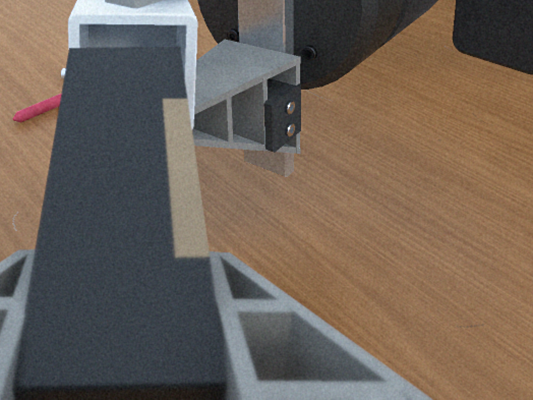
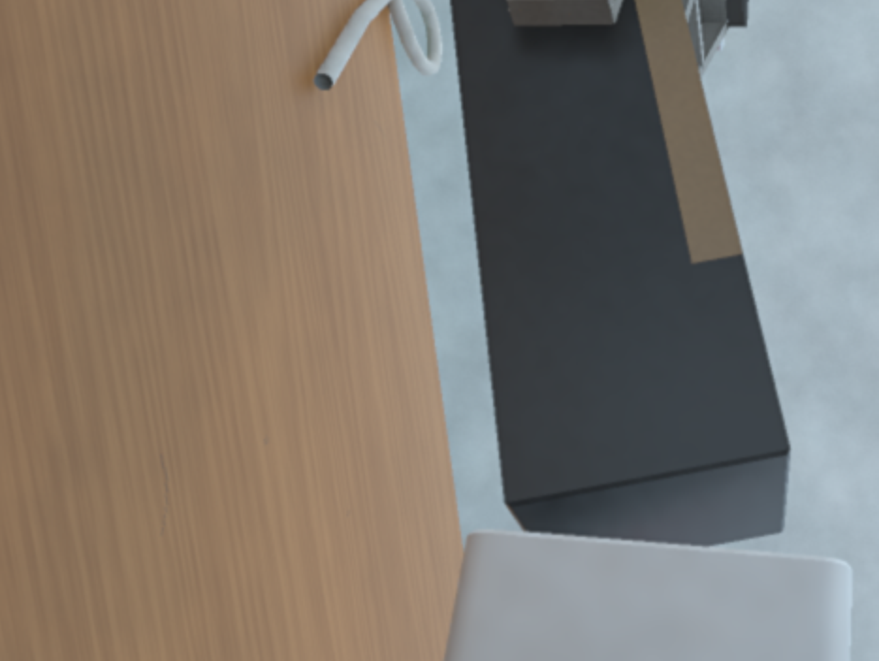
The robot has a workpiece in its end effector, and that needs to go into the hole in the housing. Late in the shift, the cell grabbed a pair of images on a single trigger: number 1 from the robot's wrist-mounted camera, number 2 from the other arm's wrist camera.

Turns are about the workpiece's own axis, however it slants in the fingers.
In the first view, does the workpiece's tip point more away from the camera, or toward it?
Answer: away
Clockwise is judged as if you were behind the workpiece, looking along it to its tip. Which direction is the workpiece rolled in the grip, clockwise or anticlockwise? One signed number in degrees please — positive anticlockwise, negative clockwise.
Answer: +1.8
